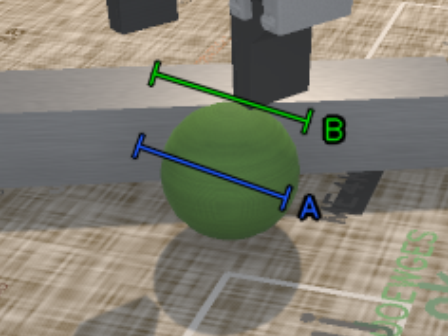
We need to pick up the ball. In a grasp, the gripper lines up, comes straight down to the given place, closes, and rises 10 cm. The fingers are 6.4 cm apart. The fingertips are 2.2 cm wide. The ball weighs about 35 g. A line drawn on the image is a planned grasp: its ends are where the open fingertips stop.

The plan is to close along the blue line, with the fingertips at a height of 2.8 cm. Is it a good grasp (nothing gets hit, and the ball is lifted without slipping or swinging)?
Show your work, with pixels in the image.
Open fingertips: [138, 146] and [285, 198]
Way in: clear.
The fingers overlap it by 2.0 cm from their tips.
Width at the pads: 4.6 cm
Once gripped, the pads press on it about 10° from head-on.
Weight: about 35 g
Center of mass: [230, 171], 0.9 cm horizontally from the middle of where it's gripped
The pads can hold that.
Answer: Yes.
